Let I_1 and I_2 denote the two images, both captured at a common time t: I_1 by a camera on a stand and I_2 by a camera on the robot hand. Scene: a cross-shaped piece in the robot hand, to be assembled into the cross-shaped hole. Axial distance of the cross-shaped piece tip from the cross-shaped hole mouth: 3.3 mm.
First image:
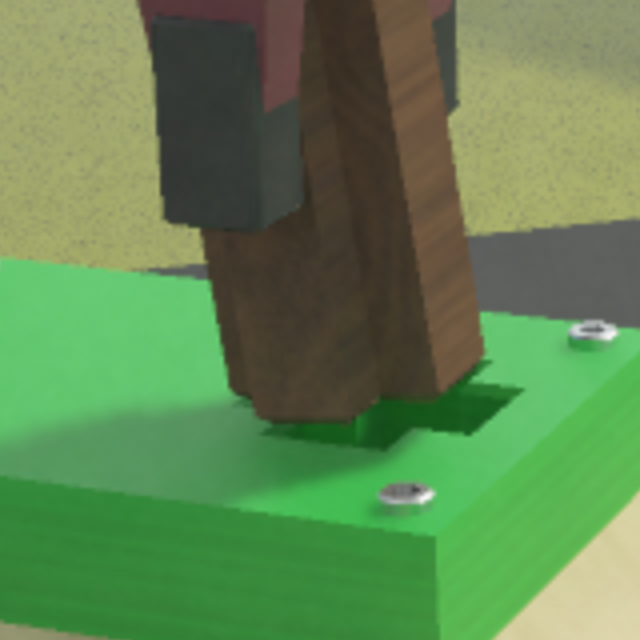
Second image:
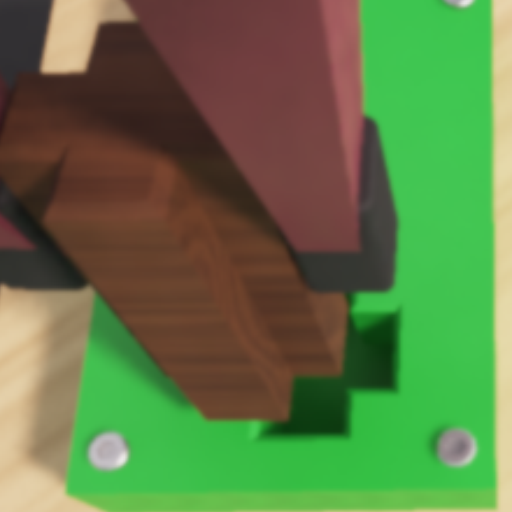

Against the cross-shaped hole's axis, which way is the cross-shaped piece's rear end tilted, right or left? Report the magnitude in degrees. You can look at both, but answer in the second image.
Left, 2°
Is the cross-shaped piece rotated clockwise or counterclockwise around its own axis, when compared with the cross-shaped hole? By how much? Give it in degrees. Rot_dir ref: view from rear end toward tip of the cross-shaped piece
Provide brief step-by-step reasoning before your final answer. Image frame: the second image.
Across its tip, its midline runs from [184, 344] to [337, 344]
Matched to the cross-shaped hole, that would run from [183, 346] to [337, 342]
So it's rolled about 1° clockwise
Answer: Clockwise, 1°
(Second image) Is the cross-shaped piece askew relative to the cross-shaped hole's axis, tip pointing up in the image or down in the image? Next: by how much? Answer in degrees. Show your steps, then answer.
Tip at [260, 344]
30 mm back along its center line: [187, 216]
If it were straight, that would be at [191, 245]
The difference has a component of 29.8 px up in the image
At about 8.5 px/mm, that's 29.8 / 8.5 = 3.5 mm
Its rear end leans asin(3.5 / 30) = 7° that way, so its tip points down in the image
Answer: Down, 7°
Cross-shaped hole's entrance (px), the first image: [379, 396]
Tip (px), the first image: [359, 384]
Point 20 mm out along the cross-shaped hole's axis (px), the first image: [370, 208]
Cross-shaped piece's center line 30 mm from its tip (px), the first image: [309, 95]
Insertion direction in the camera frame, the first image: [0.02, 0.95, 0.30]
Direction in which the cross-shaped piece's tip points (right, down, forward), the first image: [0.14, 0.95, 0.28]
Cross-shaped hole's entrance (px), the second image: [305, 348]
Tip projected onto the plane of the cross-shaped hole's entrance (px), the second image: [266, 352]
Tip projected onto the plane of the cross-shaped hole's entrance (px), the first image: [361, 416]
